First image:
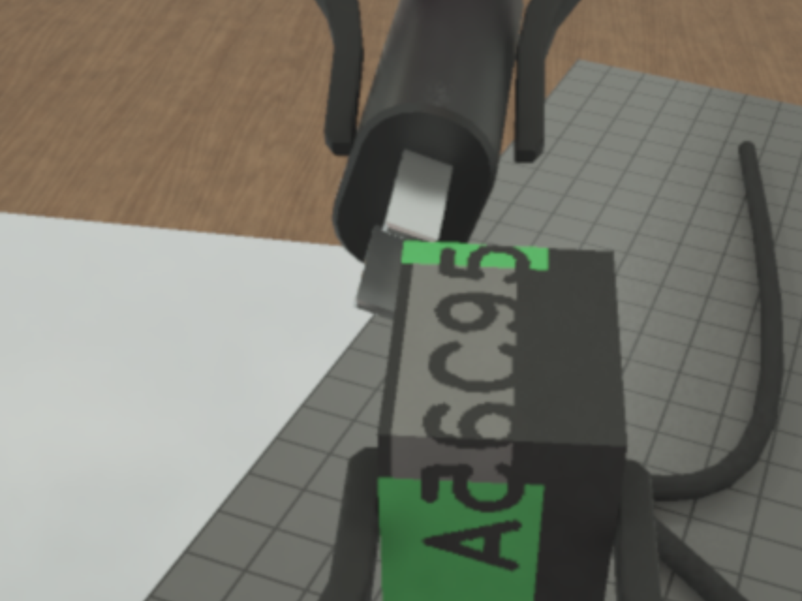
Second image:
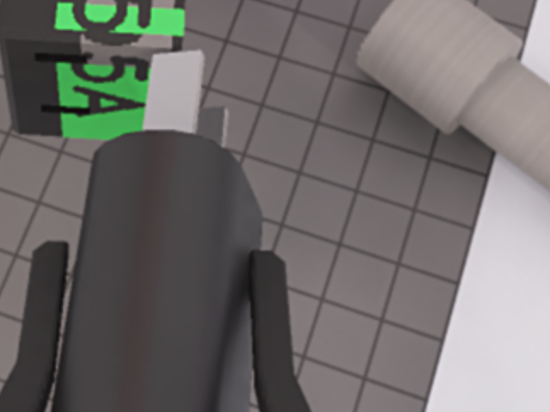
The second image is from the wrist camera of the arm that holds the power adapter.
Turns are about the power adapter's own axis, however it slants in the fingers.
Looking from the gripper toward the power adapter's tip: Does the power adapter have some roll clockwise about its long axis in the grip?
no
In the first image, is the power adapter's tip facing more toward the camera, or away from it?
toward
